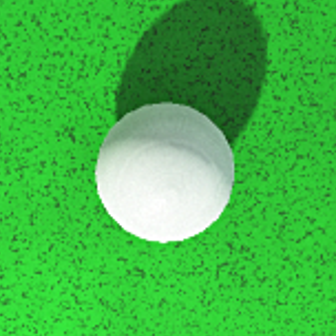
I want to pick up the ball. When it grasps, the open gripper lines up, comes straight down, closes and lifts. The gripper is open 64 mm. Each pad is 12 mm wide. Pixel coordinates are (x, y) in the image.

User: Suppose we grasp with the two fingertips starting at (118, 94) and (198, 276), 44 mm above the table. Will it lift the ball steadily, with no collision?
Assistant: No.
